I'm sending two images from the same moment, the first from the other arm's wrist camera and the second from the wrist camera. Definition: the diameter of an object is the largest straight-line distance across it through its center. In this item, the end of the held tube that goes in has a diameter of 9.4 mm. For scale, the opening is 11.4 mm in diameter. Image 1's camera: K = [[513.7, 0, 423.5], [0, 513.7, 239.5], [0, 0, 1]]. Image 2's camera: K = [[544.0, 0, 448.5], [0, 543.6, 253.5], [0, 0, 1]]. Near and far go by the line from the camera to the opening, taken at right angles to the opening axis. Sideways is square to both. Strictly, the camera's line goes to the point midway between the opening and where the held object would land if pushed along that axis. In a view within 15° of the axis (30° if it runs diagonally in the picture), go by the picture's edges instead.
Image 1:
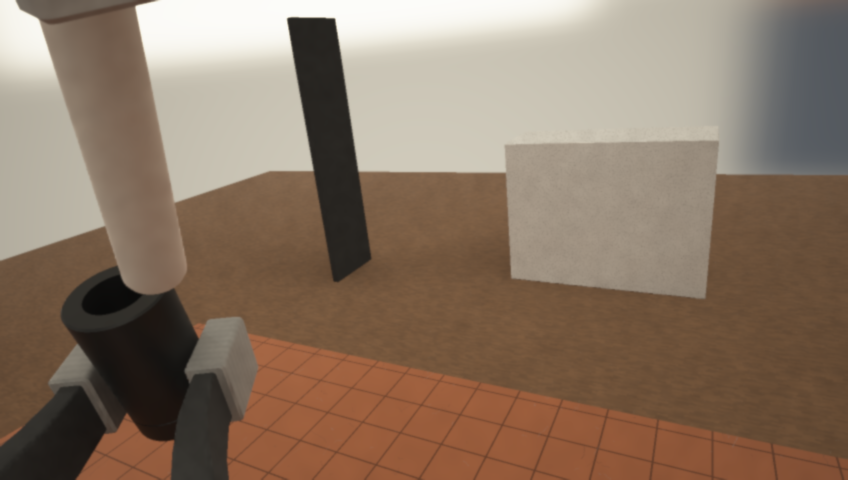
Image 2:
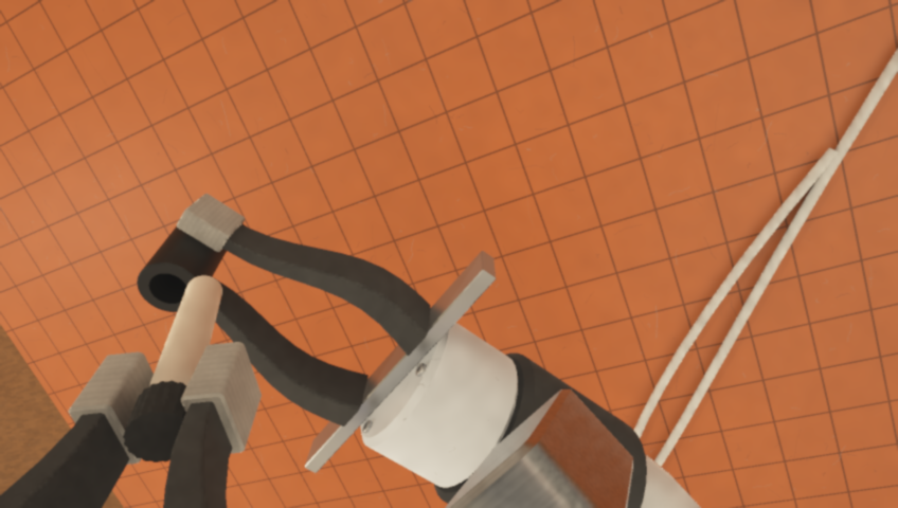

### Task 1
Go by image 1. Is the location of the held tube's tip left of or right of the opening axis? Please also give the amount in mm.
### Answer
Right, 6.8 mm
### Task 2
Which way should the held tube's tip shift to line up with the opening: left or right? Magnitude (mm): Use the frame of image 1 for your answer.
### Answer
Left, 6.8 mm
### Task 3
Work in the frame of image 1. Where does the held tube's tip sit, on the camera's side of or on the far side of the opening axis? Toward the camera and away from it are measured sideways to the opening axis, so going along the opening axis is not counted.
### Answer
Camera's side
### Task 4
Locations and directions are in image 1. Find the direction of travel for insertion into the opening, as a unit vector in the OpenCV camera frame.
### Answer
[0.06, 0.79, 0.61]
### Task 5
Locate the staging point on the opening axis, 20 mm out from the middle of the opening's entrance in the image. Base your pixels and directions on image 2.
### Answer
(141, 329)
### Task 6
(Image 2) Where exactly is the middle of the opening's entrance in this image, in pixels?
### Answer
(168, 288)
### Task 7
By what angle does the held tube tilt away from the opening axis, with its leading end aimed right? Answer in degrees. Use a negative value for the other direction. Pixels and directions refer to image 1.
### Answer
-7
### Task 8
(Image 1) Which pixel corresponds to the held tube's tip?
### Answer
(156, 274)
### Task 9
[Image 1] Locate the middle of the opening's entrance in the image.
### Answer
(115, 293)
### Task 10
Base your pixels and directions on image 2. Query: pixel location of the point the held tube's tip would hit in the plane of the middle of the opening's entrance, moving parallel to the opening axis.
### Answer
(216, 269)
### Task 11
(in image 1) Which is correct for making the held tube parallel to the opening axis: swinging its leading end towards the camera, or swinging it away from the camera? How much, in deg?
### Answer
Towards, 11°
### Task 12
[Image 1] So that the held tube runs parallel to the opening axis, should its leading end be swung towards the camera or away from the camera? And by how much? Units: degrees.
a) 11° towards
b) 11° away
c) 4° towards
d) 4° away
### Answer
a
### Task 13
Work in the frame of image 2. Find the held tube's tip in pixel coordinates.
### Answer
(205, 289)
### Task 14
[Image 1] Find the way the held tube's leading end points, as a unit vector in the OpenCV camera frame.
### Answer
[-0.16, 0.74, 0.66]
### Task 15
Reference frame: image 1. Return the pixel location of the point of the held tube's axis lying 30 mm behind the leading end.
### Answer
(112, 106)
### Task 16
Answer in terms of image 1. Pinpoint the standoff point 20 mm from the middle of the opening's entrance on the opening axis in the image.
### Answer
(62, 204)
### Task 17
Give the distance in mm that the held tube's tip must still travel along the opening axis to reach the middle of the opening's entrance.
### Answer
10.5 mm
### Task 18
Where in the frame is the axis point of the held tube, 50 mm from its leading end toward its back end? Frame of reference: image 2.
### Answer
(172, 395)
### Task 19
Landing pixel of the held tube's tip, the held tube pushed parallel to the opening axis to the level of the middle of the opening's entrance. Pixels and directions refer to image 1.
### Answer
(179, 319)
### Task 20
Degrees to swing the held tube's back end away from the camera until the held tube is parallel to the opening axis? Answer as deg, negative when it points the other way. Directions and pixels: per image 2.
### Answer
13
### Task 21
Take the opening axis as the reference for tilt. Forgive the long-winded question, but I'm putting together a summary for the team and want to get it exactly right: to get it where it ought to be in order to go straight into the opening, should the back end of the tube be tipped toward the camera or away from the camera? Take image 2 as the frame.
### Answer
Away
